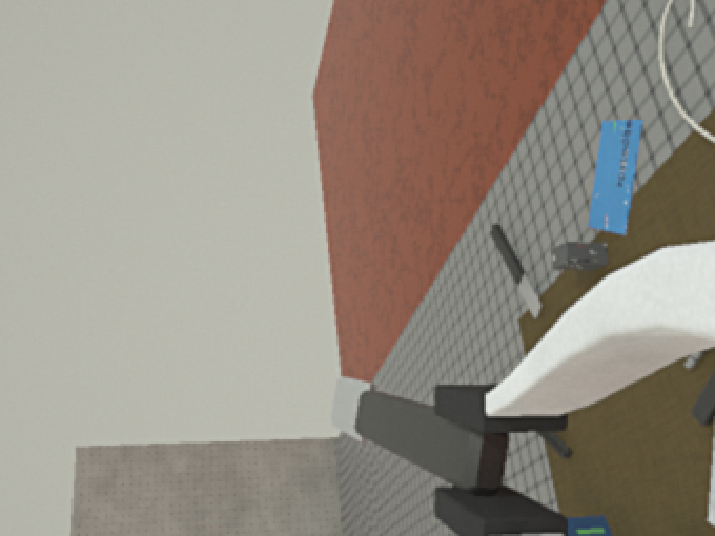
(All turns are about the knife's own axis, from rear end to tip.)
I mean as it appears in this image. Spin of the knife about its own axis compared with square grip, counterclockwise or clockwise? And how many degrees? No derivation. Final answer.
clockwise, 10°
